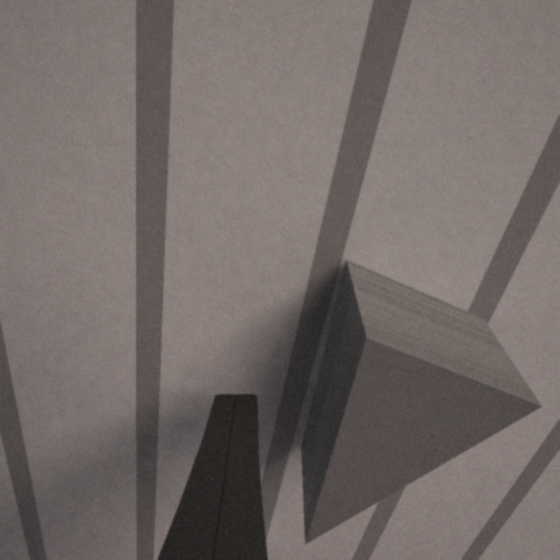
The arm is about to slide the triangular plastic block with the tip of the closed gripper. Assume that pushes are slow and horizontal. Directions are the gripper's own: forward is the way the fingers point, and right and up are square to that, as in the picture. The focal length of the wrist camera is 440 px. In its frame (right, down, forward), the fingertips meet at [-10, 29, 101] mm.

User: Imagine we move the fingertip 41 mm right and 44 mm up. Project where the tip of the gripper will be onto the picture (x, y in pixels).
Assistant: [458, 230]

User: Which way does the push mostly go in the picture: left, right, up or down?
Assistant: right

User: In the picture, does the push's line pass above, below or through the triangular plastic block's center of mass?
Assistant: Above it

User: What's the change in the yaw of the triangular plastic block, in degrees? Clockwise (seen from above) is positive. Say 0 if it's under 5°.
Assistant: 25

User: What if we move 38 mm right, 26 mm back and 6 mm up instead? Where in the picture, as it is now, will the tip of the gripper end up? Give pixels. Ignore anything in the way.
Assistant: [447, 495]

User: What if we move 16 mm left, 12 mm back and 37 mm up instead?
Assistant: [123, 300]
